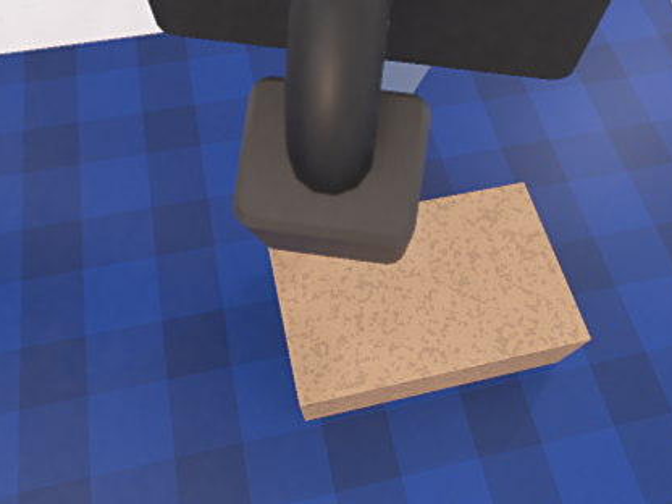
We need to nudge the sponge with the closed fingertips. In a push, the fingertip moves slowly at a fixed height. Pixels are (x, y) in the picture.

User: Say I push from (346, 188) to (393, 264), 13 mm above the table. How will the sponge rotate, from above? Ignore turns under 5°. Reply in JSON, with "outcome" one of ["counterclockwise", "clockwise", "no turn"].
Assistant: {"outcome": "no turn"}

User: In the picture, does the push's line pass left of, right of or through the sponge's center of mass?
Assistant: Through it

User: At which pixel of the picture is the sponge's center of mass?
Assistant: (416, 299)

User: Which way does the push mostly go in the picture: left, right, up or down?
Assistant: down
